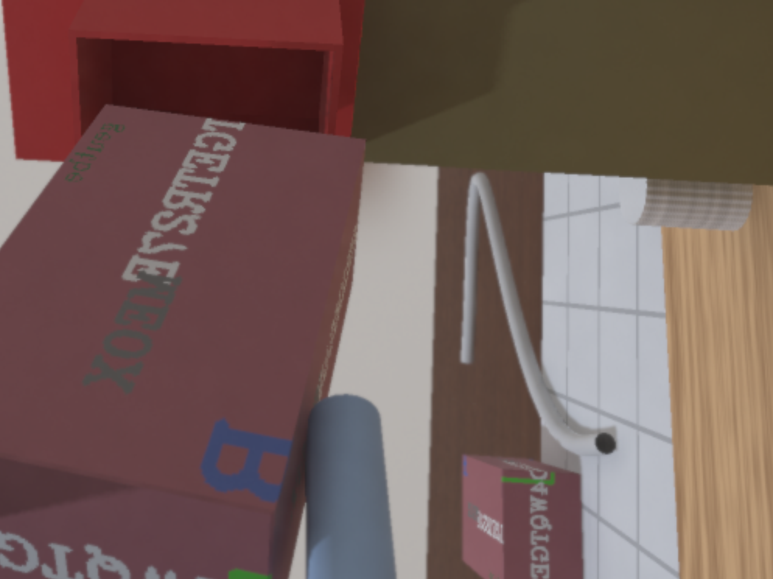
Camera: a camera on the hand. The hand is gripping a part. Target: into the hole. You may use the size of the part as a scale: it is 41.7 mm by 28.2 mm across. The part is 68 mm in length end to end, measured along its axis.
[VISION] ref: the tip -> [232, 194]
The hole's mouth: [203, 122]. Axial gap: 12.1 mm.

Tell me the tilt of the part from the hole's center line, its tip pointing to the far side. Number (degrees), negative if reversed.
-3
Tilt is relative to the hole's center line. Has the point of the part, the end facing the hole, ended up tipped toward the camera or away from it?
Toward the camera
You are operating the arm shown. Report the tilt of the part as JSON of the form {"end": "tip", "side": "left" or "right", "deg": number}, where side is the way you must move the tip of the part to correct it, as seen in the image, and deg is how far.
{"end": "tip", "side": "left", "deg": 10}
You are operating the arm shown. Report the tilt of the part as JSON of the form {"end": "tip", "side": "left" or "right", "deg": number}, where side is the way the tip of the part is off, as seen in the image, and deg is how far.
{"end": "tip", "side": "right", "deg": 10}
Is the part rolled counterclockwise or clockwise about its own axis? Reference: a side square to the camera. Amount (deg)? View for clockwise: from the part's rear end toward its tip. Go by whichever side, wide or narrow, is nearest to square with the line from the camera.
19° counterclockwise
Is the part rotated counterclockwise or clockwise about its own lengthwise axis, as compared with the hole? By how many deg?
1° counterclockwise
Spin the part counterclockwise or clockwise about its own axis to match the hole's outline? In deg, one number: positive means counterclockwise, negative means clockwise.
-1
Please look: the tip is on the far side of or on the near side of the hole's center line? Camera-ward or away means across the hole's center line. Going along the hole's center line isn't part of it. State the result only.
Far side
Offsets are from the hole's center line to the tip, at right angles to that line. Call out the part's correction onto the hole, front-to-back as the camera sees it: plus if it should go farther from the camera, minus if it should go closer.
-6 mm
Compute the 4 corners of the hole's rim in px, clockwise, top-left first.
[76, 37], [334, 51], [321, 200], [83, 186]
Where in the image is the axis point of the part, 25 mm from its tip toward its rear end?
[189, 293]
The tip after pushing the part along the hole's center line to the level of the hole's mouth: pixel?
[236, 157]
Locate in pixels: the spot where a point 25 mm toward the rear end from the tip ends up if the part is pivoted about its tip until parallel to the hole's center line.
[221, 291]
